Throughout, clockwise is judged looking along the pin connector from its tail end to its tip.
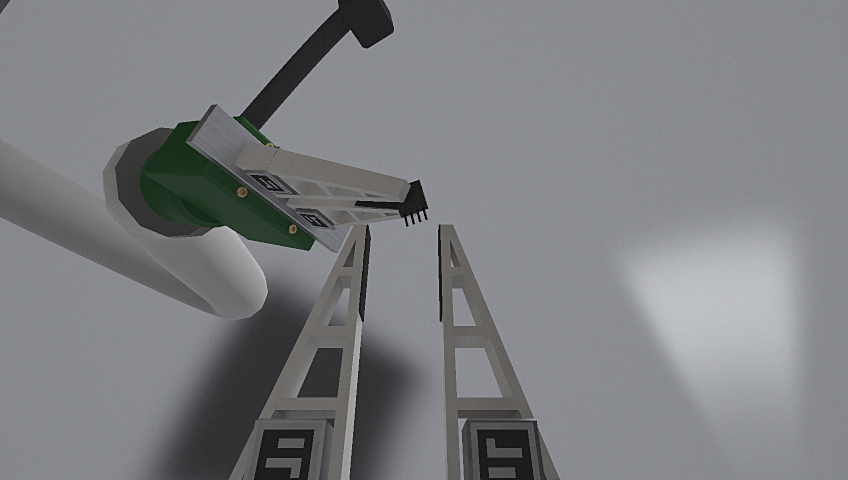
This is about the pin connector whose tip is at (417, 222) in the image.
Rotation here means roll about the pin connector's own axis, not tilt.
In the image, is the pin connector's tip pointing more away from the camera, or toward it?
toward
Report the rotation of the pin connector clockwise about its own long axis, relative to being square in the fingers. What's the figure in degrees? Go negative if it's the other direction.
-12.2
